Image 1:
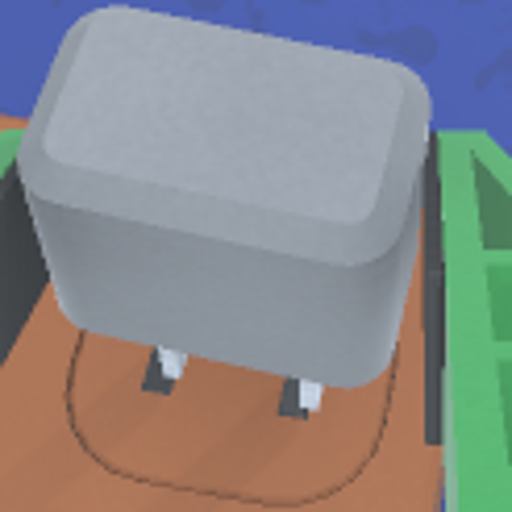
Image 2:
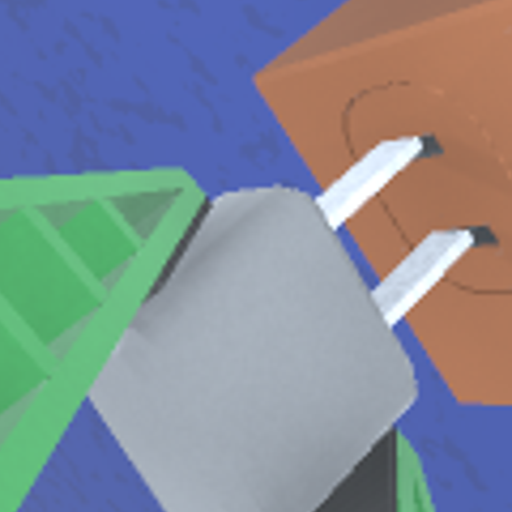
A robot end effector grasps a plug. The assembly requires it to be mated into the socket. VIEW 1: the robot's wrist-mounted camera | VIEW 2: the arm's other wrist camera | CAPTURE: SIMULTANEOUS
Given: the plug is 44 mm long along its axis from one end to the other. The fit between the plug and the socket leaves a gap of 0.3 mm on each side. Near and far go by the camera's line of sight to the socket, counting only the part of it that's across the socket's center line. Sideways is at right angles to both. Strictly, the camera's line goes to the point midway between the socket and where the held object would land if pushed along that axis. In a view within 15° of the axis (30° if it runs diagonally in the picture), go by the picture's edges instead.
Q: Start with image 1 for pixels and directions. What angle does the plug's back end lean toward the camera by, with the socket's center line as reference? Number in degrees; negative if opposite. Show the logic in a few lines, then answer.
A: Tip at (249, 362)
30 mm back along its center line: (234, 208)
If it were straight, that would be at (226, 206)
The difference has a component of 3.6 px toward the camera
At about 11.61 px/mm, that's 3.6 / 11.61 = 0.3 mm
Its back end leans asin(0.3 / 30) = 1° that way, so its tip points away from the camera
Final answer: 1
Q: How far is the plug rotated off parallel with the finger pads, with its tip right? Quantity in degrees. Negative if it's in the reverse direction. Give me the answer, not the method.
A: -2
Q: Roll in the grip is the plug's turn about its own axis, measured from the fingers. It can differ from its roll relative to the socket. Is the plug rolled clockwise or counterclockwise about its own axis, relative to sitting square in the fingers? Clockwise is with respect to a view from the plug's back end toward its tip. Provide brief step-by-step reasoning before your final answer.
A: Across its tip, its midline runs from (174, 345) to (325, 379)
Square in the fingers, that would run from (171, 360) to (327, 363)
So it's rolled about 12° clockwise
Final answer: clockwise
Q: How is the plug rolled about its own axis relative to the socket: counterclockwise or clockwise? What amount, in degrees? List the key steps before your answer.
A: Across its tip, its midline runs from (174, 345) to (325, 379)
Matched to the socket, that would run from (174, 348) to (326, 376)
So it's rolled about 2° clockwise
Final answer: clockwise, 2 degrees
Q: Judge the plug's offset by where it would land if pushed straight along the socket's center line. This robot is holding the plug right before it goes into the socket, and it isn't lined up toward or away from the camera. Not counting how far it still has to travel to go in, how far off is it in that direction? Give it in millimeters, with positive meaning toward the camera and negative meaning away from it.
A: +0.7 mm
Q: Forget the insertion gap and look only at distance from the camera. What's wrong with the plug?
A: Too close to the camera.
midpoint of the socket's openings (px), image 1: (233, 365)
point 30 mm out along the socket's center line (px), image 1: (207, 212)
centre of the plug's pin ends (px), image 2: (429, 190)
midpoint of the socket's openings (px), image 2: (444, 193)
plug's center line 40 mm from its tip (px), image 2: (184, 423)
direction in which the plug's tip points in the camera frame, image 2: [0.61, -0.53, 0.59]
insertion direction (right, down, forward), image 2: [0.60, -0.55, 0.58]
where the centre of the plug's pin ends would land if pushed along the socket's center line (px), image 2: (438, 181)
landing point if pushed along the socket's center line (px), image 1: (250, 369)
